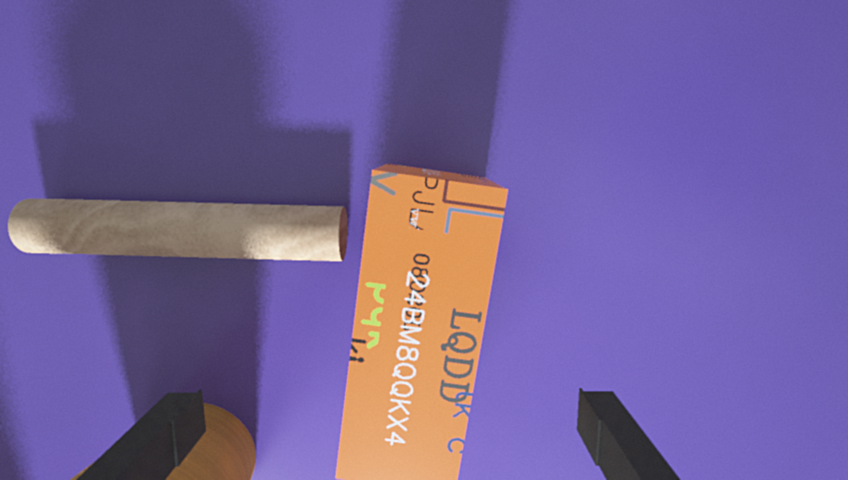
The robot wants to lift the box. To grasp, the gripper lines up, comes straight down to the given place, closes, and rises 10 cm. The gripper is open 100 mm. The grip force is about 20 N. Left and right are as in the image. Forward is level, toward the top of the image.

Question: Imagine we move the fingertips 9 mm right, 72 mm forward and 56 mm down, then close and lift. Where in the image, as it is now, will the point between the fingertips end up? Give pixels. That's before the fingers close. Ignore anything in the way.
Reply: (424, 138)

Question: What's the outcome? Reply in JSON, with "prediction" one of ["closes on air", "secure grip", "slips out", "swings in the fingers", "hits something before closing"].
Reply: {"prediction": "closes on air"}

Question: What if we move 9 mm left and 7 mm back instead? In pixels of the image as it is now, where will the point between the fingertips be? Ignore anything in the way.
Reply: (358, 434)
